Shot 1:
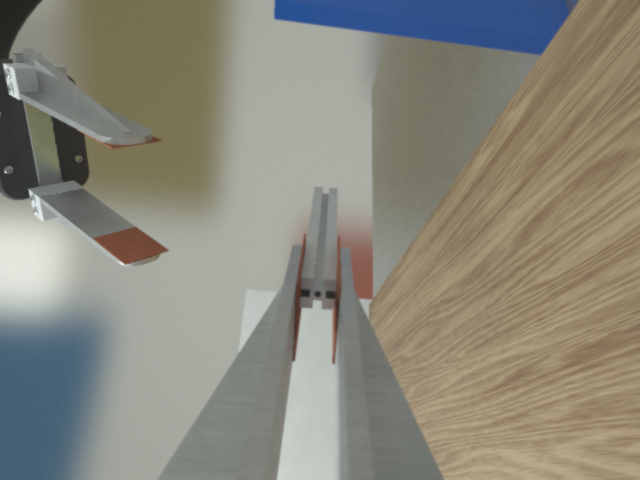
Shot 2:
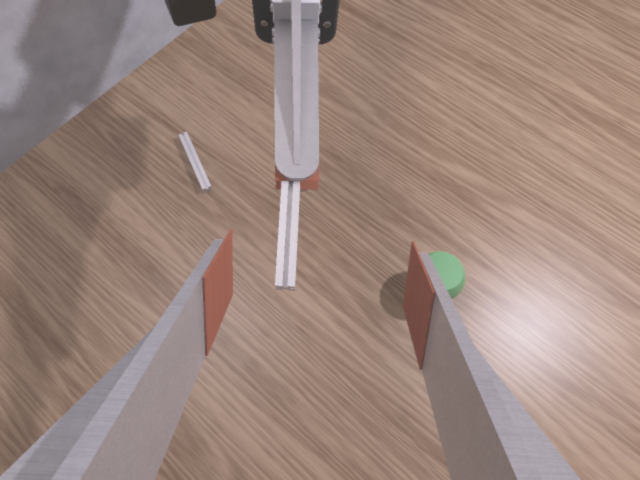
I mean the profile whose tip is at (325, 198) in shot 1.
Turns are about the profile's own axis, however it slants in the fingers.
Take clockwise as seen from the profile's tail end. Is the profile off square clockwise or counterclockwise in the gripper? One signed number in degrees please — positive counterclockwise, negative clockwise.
0
